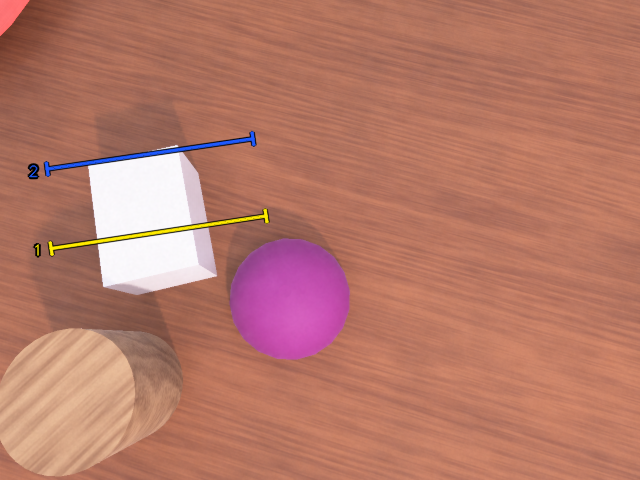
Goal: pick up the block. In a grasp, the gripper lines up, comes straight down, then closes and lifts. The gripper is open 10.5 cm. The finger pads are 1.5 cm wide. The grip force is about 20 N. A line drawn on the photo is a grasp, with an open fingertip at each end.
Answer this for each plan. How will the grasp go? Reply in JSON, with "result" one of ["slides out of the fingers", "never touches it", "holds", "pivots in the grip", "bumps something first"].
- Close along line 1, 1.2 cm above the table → {"result": "holds"}
